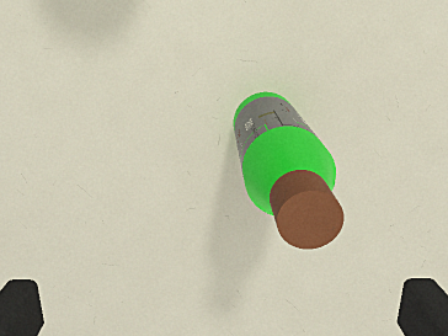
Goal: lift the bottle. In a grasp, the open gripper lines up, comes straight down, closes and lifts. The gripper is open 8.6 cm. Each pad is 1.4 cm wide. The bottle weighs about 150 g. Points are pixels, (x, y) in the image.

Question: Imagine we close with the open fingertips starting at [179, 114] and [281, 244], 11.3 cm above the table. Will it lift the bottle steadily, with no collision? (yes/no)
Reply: no
